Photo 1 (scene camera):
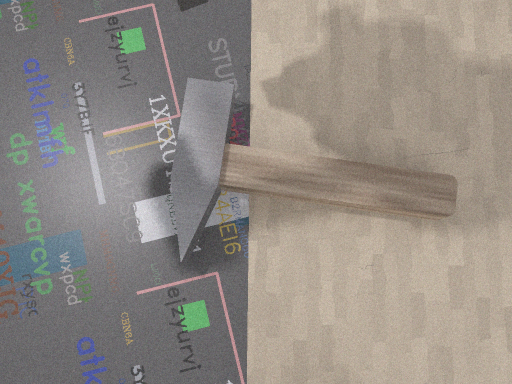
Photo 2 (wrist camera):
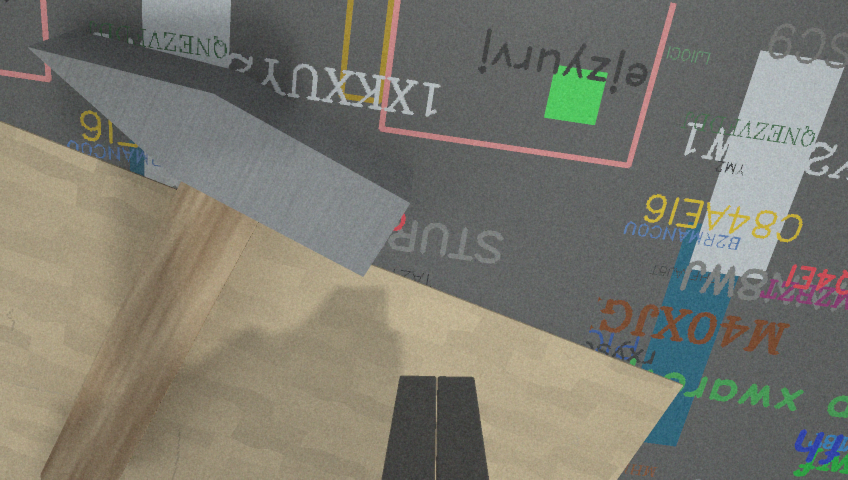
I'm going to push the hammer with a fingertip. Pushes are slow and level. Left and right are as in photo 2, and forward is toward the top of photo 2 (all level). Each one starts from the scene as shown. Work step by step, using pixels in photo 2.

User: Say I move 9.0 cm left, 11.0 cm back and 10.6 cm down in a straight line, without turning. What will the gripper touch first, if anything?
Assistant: Path of the gripper's tip: (436, 404) to (219, 456)
Height above the table: 11.2 cm to 0.6 cm
Nothing is in the way.
Answer: Nothing

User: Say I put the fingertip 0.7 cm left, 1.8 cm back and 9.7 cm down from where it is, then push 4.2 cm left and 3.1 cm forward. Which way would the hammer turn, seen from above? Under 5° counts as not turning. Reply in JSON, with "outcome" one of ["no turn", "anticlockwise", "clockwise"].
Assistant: Center of mass: (252, 169)
Path: (418, 274) to (293, 190)
Looking along the push, its line passes 0.2 cm right of the center of mass.
That leaves almost no lever to turn it.
Answer: {"outcome": "no turn"}

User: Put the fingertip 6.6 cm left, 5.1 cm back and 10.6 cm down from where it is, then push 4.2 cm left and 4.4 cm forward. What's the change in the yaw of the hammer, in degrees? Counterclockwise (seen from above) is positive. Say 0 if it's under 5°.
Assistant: Center of mass: (252, 169)
Path: (264, 336) to (138, 230)
Looking along the push, its line passes 5.2 cm left of the center of mass.
Pushing on the left turns it clockwise.
Answer: -37
